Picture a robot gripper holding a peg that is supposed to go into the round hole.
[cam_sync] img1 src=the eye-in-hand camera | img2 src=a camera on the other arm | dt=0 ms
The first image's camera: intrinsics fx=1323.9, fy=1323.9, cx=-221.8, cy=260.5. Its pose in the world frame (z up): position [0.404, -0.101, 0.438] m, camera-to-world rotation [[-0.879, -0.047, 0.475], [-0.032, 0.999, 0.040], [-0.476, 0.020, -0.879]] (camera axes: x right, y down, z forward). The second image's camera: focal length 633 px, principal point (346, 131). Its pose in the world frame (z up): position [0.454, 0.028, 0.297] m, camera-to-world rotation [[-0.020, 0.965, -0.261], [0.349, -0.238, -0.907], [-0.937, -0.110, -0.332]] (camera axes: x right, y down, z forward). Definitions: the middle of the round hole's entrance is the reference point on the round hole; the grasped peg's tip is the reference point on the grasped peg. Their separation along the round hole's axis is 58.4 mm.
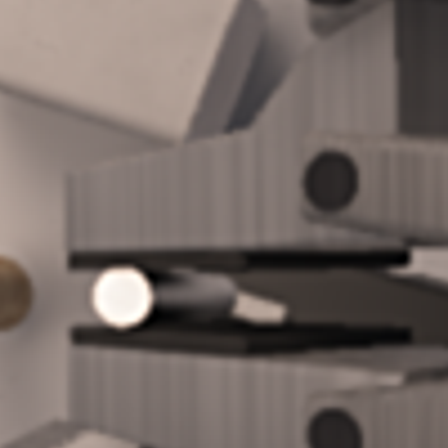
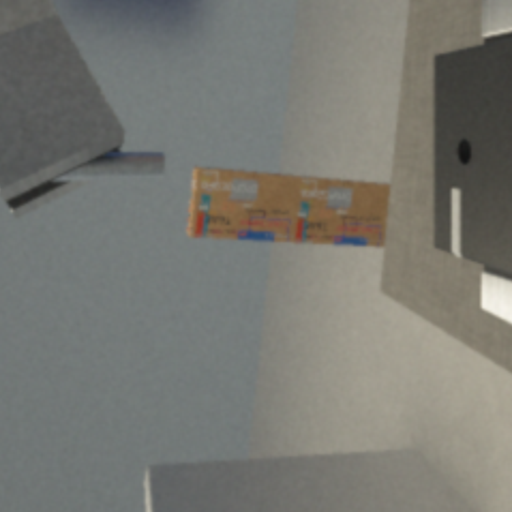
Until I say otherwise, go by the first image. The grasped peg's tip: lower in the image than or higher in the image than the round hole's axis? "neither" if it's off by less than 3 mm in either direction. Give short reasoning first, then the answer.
Leading end at (214, 297), round hole at (330, 355)
Gap along the axis ≈ 58.4 mm
Pushed straight in, it lands at (336, 283)
Its miss has a component of 72.4 px up in the image
Scale that way ≈ 6.86 px/mm
Offset = 72.4 / 6.86 = 10.6 mm
Final answer: higher
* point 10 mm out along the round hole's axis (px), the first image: (313, 360)
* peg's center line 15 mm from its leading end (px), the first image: (171, 297)
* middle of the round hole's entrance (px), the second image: (464, 151)
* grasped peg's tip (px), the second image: (164, 165)
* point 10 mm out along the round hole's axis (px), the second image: (420, 152)
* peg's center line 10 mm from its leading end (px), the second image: (106, 166)
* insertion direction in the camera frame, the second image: [0.93, 0.00, 0.36]
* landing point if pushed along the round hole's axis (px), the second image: (439, 160)
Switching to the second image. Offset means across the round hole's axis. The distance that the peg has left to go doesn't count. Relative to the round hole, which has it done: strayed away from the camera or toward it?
away
